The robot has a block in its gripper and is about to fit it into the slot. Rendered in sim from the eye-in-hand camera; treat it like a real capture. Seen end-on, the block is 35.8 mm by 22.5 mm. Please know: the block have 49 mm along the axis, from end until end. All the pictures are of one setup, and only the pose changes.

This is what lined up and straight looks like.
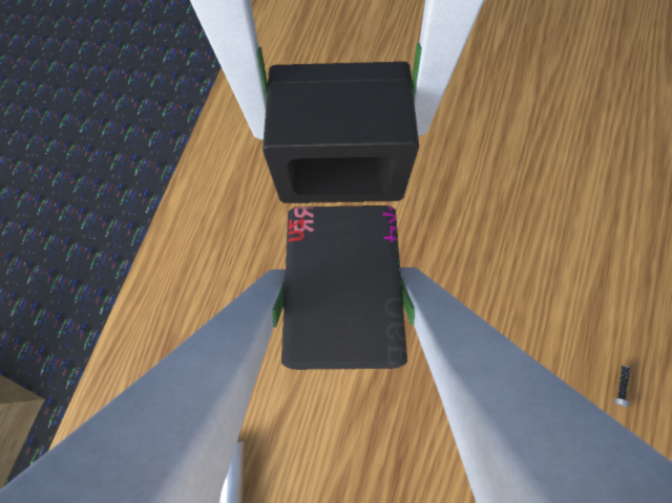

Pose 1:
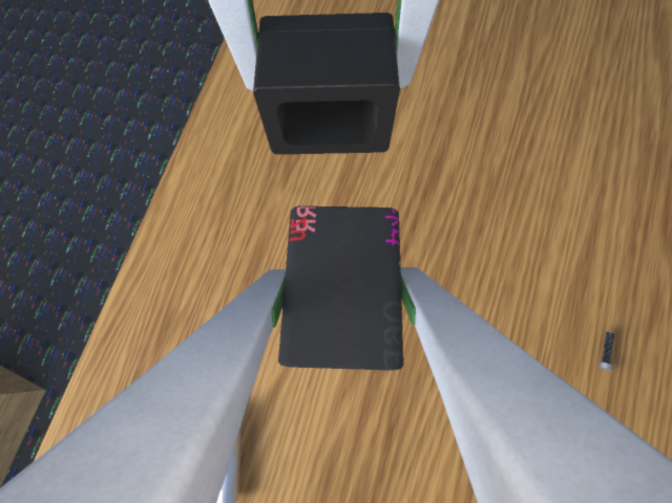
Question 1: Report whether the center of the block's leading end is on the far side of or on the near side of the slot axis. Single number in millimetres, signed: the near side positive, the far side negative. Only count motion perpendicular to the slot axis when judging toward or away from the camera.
0

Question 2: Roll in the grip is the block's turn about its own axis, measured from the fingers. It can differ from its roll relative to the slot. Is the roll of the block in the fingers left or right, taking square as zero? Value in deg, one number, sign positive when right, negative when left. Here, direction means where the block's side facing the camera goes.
0.0
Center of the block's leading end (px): (344, 219)
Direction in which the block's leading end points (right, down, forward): [0.03, -0.94, 0.33]

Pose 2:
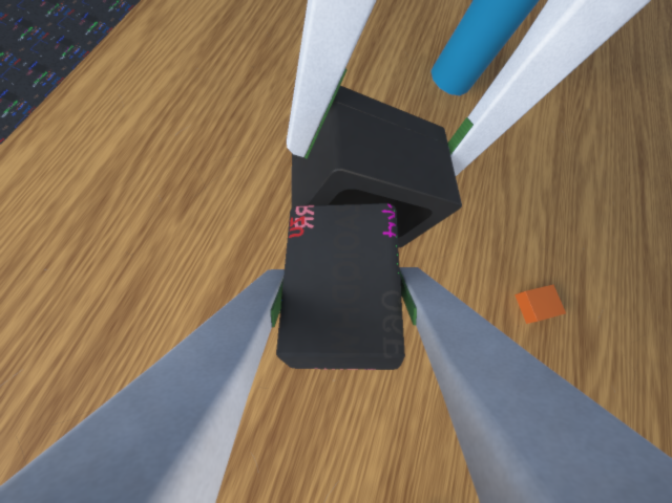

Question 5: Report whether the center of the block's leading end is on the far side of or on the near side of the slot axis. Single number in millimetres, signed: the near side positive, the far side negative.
+2

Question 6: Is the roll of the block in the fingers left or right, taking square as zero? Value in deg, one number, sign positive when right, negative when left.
-3.7
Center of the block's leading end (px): (344, 220)
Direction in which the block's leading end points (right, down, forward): [0.02, -0.89, 0.45]

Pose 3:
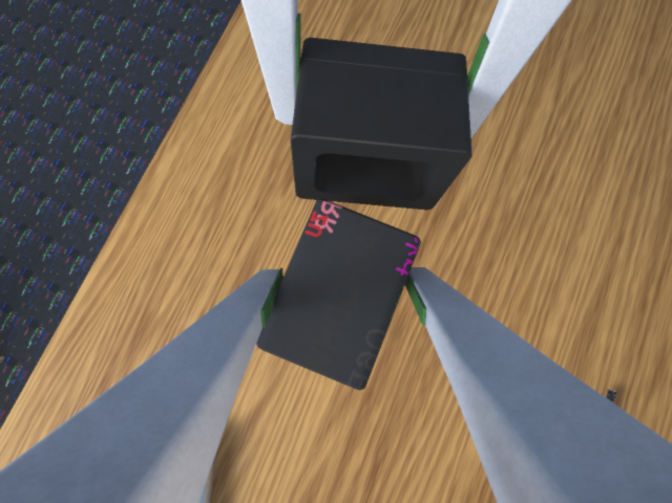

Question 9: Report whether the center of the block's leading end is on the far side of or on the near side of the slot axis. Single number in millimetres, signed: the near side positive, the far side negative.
-9

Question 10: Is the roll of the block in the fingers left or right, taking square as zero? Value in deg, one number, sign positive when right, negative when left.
+1.9
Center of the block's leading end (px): (366, 223)
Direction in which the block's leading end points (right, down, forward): [0.38, -0.92, 0.11]

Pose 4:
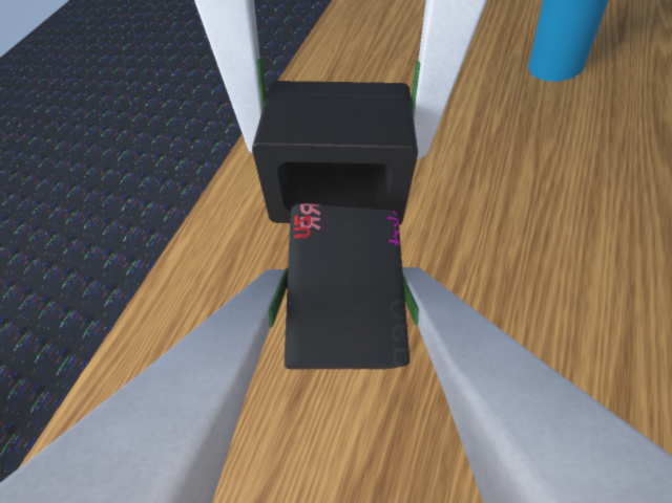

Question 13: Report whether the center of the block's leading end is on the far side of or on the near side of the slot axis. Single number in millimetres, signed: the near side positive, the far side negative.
-8

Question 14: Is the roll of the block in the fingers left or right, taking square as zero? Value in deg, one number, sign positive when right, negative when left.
+10.6
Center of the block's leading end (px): (341, 220)
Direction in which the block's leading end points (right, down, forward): [-0.01, -0.93, 0.36]

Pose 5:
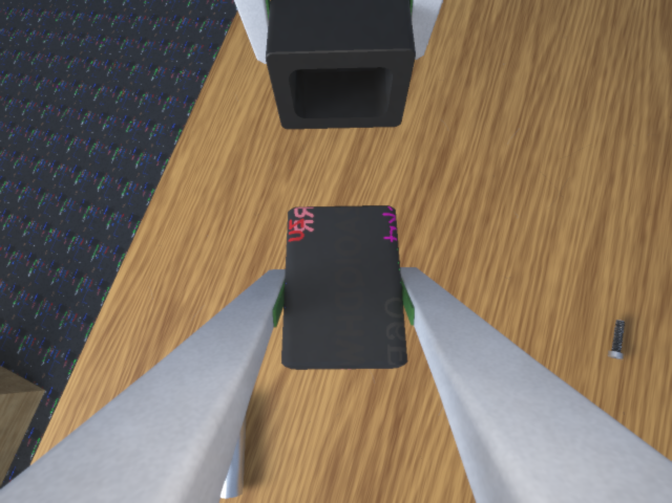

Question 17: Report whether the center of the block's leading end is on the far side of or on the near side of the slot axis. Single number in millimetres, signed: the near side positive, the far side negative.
-7

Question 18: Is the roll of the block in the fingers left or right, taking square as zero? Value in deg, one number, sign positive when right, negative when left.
0.0
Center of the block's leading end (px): (341, 220)
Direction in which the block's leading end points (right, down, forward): [-0.01, -0.93, 0.36]

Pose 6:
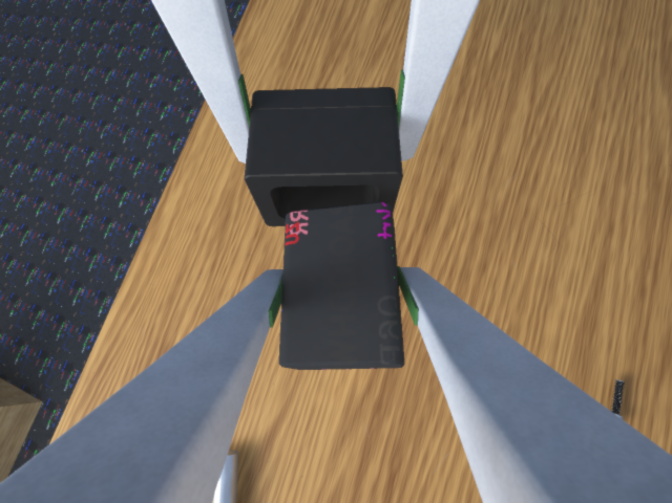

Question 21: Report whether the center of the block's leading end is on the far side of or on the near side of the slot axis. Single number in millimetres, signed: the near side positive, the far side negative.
+2

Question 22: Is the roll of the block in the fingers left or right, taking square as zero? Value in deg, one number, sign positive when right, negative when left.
-10.4
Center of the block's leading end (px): (341, 220)
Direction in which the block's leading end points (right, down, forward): [-0.01, -0.93, 0.36]

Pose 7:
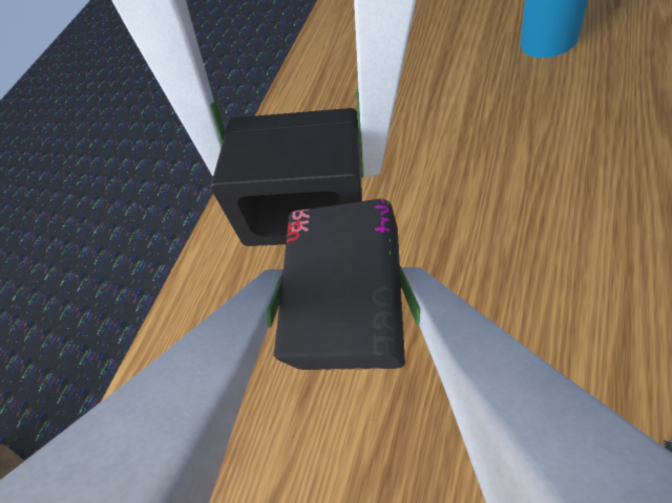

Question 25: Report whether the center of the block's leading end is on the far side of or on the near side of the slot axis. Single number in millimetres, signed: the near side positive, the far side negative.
+5

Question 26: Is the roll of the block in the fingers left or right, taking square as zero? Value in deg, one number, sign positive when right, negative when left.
-15.2
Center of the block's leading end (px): (344, 220)
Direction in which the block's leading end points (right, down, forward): [0.03, -0.89, 0.46]
